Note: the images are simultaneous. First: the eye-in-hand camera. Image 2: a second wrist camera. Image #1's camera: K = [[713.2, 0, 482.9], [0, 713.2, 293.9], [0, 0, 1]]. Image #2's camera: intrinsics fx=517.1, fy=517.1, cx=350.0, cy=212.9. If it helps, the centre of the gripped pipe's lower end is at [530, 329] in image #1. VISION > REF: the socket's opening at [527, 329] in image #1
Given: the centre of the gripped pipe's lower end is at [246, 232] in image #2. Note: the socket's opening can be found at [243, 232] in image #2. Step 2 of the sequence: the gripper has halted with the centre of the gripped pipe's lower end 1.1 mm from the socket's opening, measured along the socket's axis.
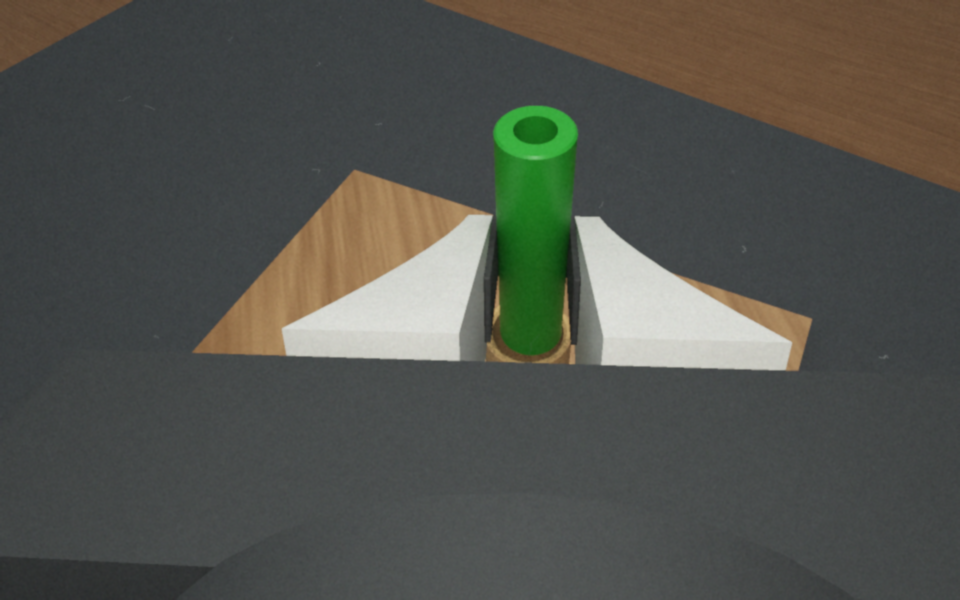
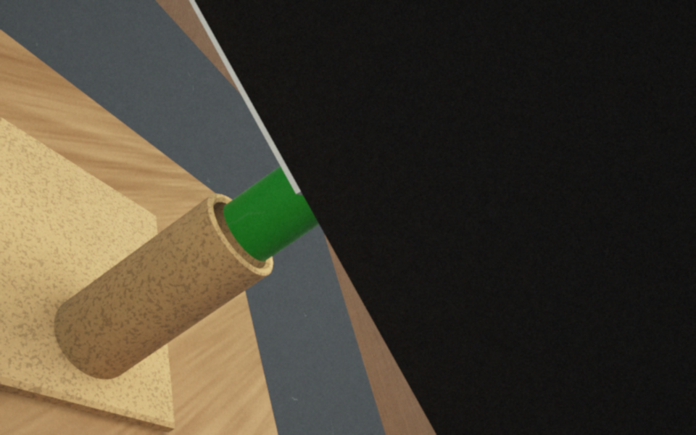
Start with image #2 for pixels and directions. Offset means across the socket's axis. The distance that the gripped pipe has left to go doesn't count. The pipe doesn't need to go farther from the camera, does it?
Yes, it does.
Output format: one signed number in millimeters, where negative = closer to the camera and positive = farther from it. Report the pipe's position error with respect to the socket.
-1.0
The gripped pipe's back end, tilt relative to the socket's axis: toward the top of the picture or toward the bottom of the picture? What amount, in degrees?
0 degrees
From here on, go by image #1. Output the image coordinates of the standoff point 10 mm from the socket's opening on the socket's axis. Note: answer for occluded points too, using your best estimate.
[528, 303]
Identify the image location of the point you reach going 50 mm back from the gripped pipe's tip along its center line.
[534, 162]
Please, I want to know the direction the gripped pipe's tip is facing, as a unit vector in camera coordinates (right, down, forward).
[0.04, 0.63, 0.78]
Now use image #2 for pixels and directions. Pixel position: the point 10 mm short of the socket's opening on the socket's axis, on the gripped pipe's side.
[280, 206]
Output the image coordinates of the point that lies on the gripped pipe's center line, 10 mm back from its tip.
[284, 205]
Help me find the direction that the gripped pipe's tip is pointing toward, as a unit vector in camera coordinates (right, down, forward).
[-0.82, 0.55, 0.17]
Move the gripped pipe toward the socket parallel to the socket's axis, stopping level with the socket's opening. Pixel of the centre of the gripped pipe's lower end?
[242, 235]
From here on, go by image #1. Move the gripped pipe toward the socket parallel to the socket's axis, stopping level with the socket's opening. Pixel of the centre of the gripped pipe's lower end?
[530, 332]
